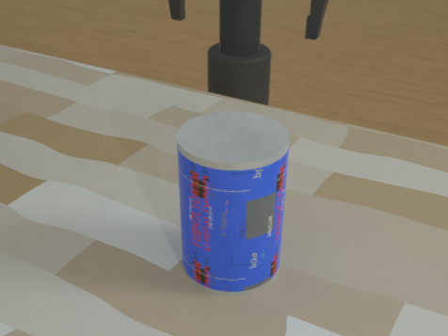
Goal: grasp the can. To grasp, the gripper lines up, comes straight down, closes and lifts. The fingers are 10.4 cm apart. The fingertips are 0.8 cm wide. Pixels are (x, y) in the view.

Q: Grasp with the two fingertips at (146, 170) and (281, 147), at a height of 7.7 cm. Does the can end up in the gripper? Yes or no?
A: No
